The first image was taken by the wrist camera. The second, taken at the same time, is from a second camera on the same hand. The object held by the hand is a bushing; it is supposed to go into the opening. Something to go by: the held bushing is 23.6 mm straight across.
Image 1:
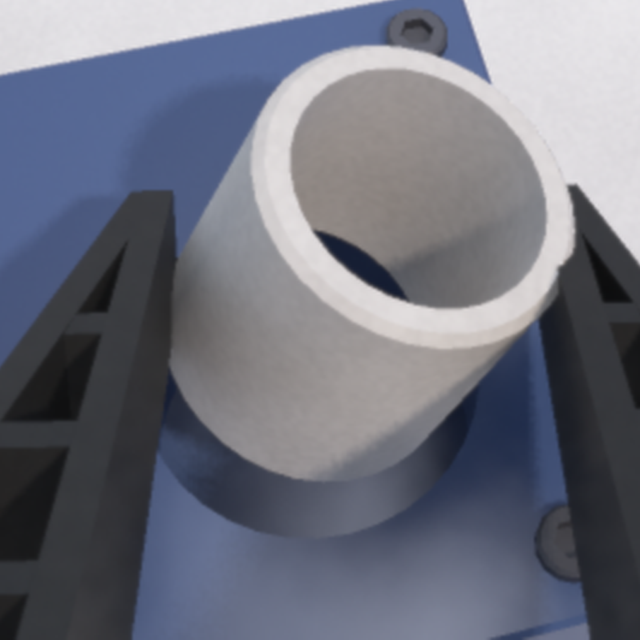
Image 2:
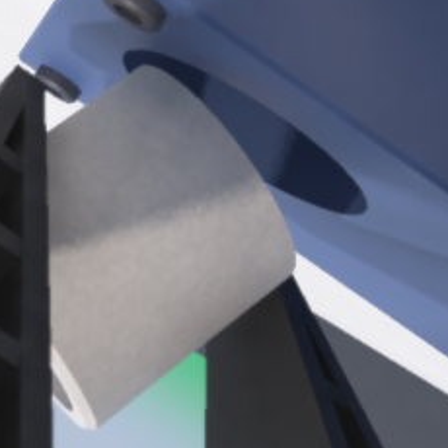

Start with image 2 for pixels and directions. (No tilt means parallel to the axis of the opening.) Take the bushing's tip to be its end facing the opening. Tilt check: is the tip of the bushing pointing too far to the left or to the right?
right
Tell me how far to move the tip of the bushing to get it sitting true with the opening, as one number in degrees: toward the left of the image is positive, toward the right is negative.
20°
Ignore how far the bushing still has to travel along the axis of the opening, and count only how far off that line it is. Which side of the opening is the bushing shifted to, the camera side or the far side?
The far side, 1.0 mm.
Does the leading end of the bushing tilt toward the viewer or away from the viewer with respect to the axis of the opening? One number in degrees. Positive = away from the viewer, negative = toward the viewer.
+5
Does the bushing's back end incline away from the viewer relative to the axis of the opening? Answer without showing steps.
No
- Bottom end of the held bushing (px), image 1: x=310, y=334
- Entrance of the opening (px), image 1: x=311, y=370
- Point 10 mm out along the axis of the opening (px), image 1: x=308, y=315
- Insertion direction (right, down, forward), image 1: [-0.03, 0.58, 0.81]
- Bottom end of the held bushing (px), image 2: x=212, y=171
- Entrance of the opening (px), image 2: x=242, y=134
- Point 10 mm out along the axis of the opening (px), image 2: x=184, y=224
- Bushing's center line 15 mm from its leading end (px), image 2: x=82, y=268
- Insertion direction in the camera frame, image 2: [0.54, -0.80, 0.28]
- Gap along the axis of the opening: 4.3 mm
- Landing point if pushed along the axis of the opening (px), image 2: x=236, y=133
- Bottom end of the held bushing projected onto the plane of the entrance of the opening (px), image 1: x=311, y=357
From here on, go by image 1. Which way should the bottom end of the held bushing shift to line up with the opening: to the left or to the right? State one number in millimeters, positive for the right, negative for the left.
-0.1
